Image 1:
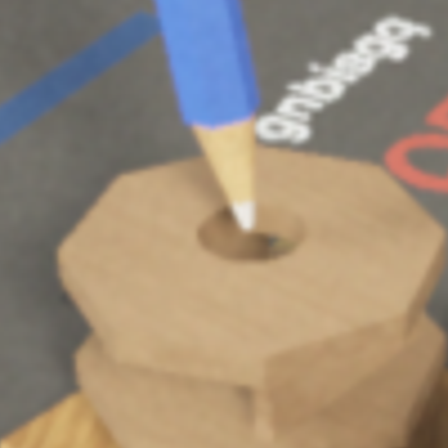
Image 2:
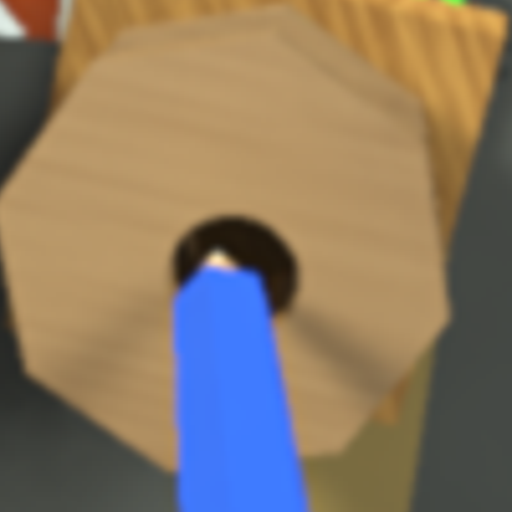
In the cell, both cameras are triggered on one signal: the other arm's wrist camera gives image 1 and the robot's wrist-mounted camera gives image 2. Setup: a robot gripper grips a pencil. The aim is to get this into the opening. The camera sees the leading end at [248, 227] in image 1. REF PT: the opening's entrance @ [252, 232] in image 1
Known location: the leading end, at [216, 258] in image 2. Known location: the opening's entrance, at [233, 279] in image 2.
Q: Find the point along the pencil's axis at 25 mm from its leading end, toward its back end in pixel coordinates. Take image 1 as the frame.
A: [208, 48]
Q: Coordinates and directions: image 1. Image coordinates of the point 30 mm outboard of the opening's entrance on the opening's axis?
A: [236, 24]
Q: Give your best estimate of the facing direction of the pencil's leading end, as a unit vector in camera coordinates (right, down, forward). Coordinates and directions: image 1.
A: [0.07, 0.79, 0.60]
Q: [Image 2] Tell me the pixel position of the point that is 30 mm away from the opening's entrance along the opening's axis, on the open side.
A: [200, 381]
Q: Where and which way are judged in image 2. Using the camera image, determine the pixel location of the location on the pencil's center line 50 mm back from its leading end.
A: [238, 451]
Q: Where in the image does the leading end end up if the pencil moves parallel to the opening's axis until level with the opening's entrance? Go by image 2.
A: [219, 250]
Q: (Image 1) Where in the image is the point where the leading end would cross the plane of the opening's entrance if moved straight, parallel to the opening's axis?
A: [249, 246]
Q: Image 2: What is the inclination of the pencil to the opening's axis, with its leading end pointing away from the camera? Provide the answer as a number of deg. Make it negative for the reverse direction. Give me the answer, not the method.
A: 3
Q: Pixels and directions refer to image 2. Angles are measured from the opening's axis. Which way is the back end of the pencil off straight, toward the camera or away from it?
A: Toward the camera, by 3°.
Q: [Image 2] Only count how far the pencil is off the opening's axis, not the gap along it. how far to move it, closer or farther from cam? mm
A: farther, 2.6 mm
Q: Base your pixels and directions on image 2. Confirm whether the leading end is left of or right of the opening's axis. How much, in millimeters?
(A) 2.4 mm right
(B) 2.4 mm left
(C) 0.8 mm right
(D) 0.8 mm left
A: B
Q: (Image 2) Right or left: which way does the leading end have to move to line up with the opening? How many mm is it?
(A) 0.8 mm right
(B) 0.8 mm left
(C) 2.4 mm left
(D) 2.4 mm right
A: D
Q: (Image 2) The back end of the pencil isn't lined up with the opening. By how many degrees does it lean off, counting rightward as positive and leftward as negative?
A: +8°
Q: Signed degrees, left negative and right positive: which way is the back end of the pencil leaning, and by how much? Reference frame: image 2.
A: +8°
